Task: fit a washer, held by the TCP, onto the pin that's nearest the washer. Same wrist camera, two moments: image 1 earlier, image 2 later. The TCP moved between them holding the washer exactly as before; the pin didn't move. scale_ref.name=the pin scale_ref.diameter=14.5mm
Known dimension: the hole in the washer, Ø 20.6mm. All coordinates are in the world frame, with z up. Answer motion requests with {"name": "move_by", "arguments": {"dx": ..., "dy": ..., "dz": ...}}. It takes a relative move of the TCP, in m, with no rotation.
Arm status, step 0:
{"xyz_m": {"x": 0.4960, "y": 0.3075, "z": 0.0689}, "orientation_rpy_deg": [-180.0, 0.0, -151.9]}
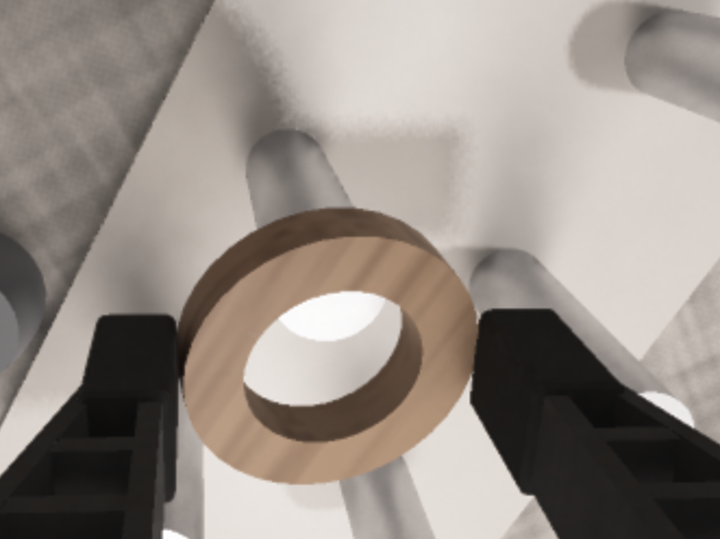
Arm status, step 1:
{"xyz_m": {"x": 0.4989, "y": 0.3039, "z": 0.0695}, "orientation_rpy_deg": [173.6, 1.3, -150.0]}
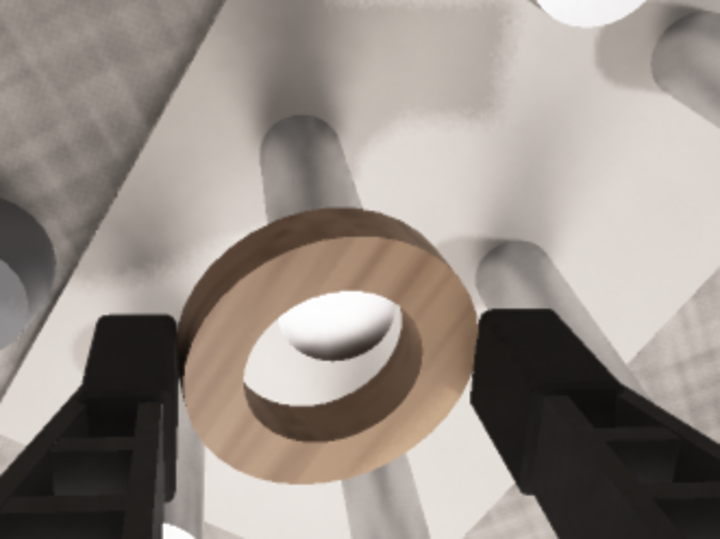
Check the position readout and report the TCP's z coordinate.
0.0695 m
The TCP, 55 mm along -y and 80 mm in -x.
{"name": "move_by", "arguments": {"dx": -0.0800, "dy": -0.0550, "dz": 0.0000}}
